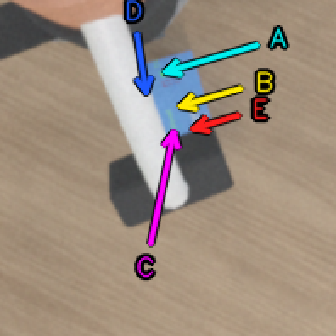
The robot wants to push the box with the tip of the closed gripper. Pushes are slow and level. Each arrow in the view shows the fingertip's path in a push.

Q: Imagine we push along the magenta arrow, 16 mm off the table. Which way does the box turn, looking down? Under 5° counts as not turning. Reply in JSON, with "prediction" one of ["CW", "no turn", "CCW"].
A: {"prediction": "no turn"}
